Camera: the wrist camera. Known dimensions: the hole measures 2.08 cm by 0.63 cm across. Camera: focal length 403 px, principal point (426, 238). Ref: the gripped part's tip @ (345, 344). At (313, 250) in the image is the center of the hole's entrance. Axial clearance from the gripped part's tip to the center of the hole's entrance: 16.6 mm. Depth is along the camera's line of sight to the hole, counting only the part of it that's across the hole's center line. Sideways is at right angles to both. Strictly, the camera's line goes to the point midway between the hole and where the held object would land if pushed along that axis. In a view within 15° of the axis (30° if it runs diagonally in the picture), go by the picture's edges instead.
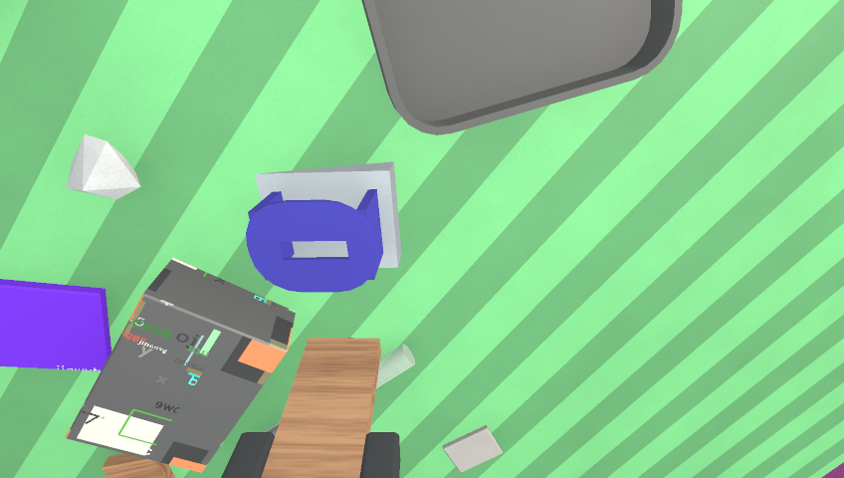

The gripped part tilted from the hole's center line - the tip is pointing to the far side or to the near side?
near side

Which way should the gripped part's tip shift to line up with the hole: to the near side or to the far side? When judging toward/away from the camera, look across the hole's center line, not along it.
near side

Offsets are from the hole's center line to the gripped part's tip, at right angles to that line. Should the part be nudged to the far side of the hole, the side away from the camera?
No

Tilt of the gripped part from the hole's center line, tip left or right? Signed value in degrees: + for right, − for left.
-6.0

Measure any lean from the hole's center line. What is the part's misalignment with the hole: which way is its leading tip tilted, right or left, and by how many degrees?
Left, 6.0 degrees

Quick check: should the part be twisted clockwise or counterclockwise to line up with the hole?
counterclockwise

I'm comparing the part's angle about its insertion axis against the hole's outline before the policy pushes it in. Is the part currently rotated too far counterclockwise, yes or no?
No.

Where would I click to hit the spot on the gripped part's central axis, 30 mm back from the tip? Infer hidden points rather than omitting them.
(320, 448)

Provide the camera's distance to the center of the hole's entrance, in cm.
12.6 cm

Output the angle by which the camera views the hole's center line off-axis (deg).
33.8°

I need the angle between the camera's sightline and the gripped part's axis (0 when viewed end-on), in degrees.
49.9°

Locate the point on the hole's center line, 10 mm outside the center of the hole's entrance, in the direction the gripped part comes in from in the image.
(302, 267)

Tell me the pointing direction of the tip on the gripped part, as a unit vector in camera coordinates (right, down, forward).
[0.02, -0.56, 0.83]

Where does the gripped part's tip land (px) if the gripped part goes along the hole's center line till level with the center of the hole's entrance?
(357, 309)

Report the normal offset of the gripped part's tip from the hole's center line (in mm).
24 mm
